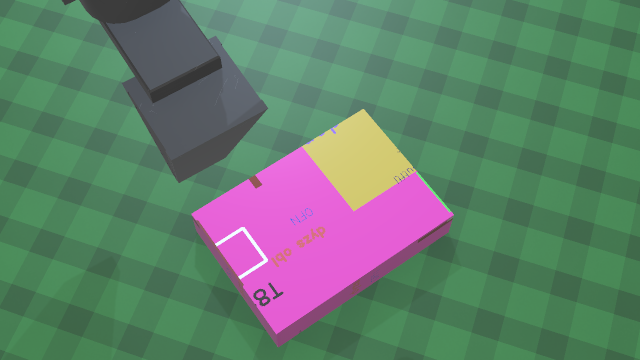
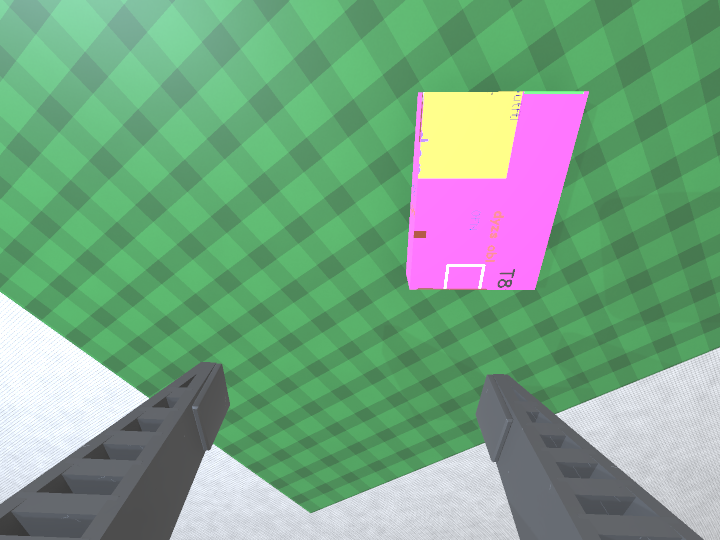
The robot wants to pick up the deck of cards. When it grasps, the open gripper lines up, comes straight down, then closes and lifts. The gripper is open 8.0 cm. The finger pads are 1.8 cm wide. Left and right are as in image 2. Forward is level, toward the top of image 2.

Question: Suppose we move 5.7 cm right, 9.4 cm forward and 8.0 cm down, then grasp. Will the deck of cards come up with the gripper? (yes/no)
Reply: no
